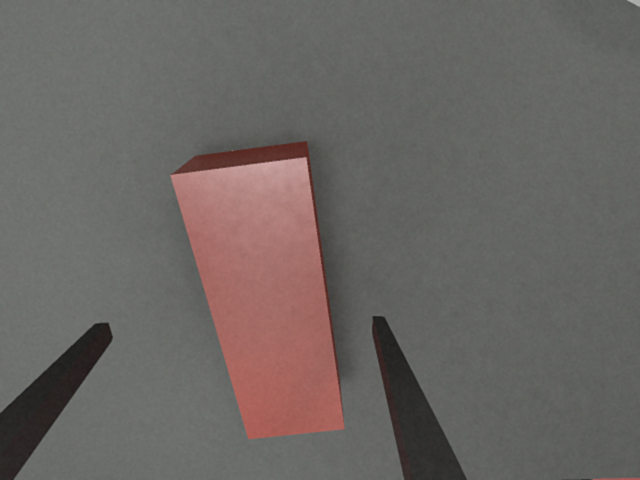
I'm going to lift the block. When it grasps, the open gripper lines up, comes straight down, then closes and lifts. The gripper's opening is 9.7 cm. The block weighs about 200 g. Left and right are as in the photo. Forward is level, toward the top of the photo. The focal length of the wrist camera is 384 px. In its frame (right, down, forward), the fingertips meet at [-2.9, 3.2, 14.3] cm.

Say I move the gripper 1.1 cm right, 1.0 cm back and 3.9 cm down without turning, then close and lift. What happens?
It's held firmly, and lifts cleanly.
